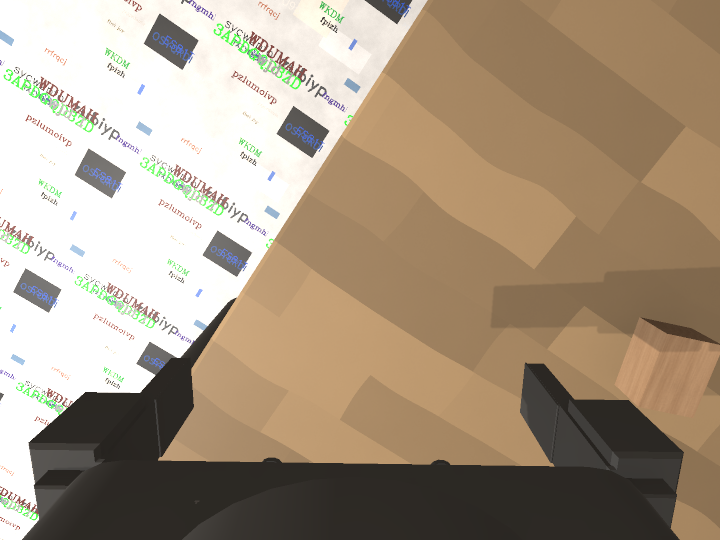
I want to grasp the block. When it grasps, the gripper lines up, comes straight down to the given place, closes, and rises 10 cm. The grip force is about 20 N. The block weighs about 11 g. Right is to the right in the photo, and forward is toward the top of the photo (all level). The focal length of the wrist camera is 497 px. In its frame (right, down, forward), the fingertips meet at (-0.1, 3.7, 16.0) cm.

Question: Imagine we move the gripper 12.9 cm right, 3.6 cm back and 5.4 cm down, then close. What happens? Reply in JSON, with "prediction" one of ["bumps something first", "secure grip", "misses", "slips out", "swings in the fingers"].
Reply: {"prediction": "secure grip"}

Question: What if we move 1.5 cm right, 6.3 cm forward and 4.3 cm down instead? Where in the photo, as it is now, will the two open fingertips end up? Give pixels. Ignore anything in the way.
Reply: (257, 176) and (540, 180)

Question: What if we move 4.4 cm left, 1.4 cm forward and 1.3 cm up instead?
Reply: (20, 357) and (386, 362)

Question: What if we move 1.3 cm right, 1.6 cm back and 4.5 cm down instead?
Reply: (262, 367) and (516, 371)

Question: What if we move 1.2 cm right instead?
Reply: (229, 382) and (559, 387)

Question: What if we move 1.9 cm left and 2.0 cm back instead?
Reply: (140, 436) and (461, 441)

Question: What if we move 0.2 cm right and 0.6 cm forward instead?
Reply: (196, 364) and (529, 369)
